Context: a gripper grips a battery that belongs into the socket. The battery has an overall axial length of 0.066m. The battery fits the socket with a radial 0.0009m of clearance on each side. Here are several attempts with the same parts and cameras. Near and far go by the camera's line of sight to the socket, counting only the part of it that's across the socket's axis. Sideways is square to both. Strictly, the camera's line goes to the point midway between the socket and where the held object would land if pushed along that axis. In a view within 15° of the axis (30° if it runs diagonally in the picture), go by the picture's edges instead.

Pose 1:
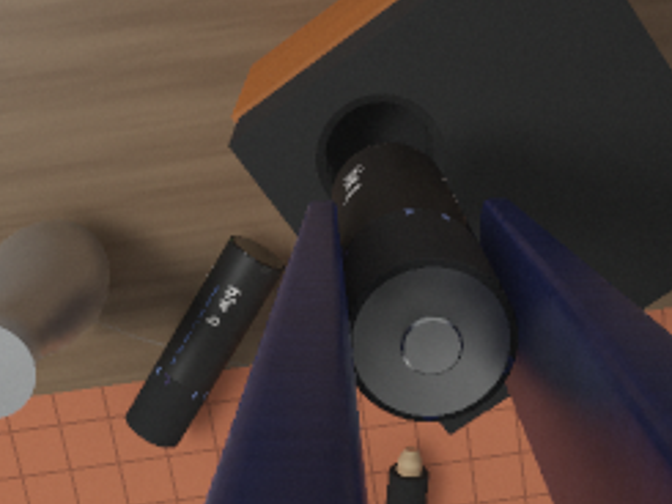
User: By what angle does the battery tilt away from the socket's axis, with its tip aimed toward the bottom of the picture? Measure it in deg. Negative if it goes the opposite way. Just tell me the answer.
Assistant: 0.0

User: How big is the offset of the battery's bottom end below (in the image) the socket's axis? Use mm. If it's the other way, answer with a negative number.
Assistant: 0.7

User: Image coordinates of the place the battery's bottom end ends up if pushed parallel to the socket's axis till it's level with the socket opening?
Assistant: (378,162)

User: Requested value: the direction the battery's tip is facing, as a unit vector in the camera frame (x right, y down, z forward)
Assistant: [0.00, -0.30, 0.95]

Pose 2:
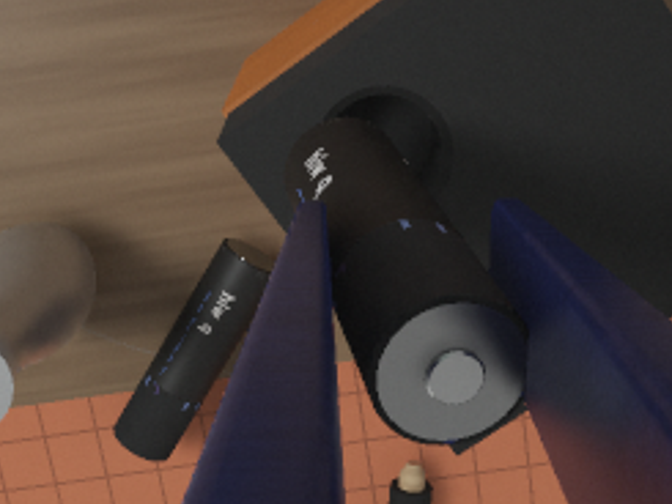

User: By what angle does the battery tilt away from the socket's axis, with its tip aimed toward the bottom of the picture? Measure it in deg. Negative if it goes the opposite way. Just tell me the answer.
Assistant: -7.1

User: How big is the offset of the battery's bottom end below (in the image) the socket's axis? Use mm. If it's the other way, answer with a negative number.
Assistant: 0.1

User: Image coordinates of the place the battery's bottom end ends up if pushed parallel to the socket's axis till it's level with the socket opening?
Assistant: (339,157)

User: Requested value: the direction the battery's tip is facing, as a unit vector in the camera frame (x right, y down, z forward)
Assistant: [-0.15, -0.41, 0.90]

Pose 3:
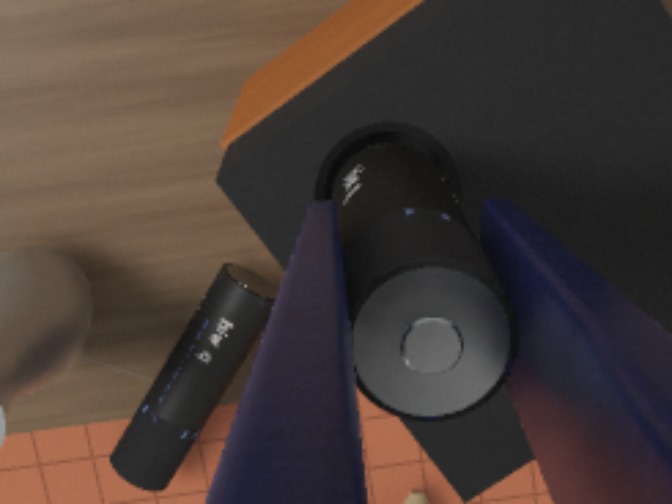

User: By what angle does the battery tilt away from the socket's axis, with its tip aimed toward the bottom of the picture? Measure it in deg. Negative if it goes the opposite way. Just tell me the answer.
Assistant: 0.0

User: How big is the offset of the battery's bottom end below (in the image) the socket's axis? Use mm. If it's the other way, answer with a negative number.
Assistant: 0.0

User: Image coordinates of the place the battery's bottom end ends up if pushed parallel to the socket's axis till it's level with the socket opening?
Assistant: (388,195)

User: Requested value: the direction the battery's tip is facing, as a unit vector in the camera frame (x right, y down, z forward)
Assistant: [0.00, -0.30, 0.95]

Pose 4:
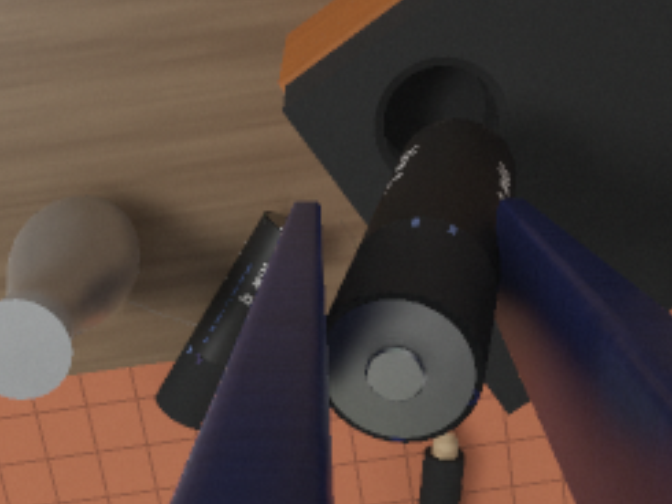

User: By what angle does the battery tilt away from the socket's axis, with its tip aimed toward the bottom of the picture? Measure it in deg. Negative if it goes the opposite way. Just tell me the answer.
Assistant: -6.0

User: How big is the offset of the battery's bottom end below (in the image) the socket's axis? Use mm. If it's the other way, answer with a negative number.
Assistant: 3.6

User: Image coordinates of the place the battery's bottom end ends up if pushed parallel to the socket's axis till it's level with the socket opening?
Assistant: (441,145)

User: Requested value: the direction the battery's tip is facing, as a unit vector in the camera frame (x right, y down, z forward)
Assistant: [0.21, -0.40, 0.89]

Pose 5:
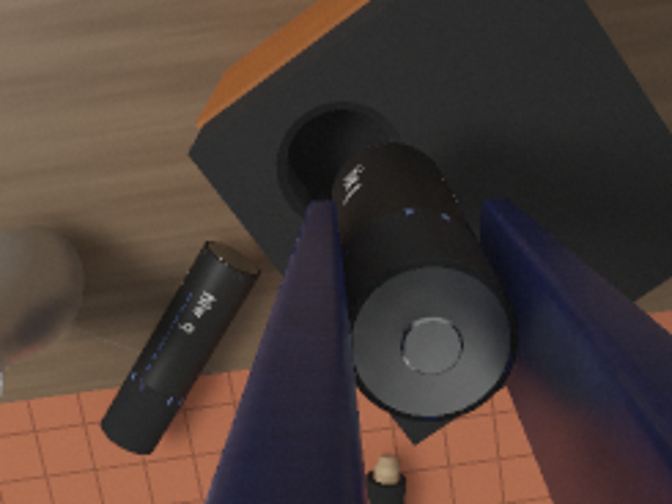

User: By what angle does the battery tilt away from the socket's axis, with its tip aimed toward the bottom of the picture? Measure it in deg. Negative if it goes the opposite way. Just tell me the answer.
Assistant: 0.0

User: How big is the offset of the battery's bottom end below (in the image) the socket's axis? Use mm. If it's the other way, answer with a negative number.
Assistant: -0.3

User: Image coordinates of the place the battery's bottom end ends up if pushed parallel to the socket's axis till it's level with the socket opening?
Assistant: (379,165)

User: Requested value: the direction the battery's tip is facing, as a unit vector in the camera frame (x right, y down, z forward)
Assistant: [0.00, -0.30, 0.95]

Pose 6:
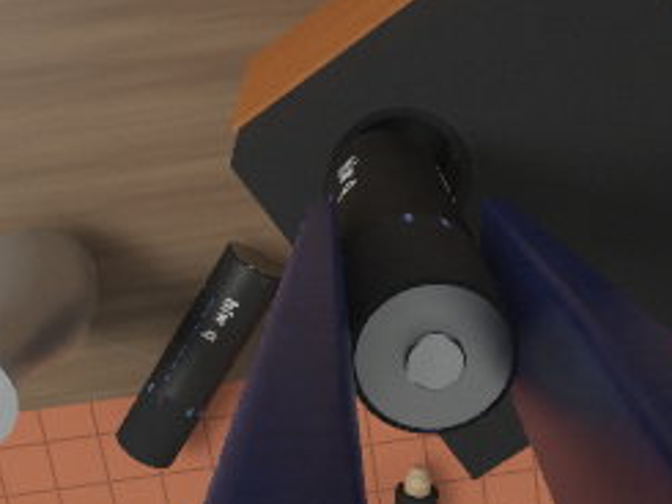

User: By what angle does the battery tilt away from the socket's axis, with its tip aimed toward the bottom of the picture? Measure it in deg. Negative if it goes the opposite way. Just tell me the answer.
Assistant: -2.0

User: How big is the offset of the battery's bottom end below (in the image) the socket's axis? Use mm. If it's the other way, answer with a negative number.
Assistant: -0.4

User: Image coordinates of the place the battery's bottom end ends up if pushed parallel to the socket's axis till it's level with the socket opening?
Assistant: (379,177)

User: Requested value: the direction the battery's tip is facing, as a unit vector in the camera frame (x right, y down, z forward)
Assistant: [-0.02, -0.35, 0.93]

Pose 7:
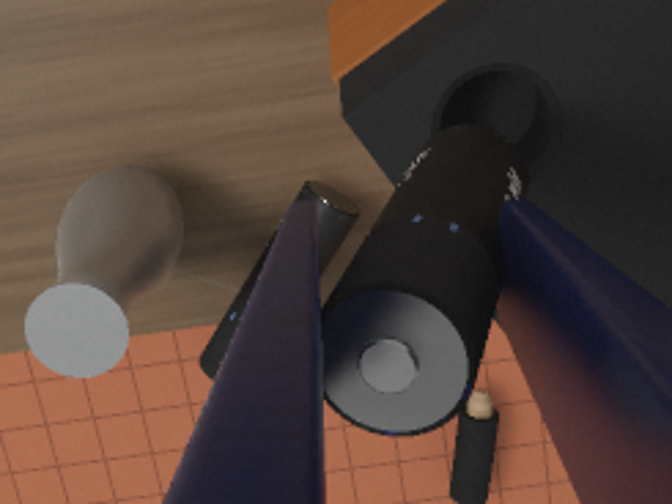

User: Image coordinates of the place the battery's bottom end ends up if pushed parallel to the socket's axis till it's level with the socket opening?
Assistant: (450,133)

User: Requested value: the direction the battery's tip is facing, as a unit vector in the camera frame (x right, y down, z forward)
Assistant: [0.26, -0.37, 0.89]

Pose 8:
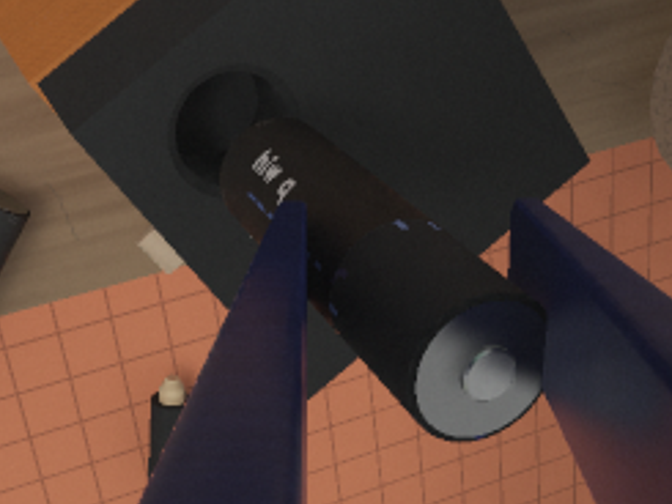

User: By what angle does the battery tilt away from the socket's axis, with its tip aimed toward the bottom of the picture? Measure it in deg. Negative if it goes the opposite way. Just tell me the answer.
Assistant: 0.0

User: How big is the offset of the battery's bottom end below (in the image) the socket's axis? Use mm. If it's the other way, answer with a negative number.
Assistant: 0.8

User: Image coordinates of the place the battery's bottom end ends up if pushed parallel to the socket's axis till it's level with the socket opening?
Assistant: (236,137)

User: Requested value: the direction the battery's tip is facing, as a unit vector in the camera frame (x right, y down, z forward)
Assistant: [-0.37, -0.40, 0.84]
